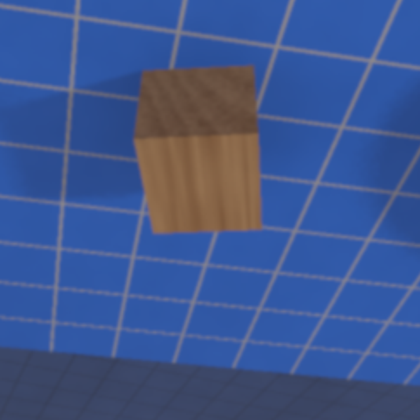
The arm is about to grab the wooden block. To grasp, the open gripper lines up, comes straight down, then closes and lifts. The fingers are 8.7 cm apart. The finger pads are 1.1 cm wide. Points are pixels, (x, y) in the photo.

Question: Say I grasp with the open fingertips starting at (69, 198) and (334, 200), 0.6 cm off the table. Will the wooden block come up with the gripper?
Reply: No
